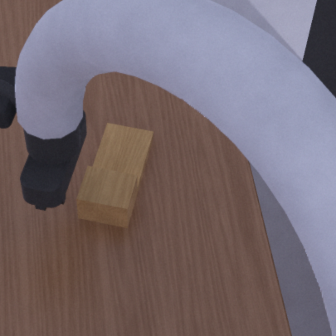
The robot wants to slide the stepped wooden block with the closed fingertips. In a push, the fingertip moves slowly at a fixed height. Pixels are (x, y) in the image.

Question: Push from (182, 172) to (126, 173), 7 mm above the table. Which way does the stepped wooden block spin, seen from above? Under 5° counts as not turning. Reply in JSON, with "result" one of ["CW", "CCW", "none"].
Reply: {"result": "CCW"}
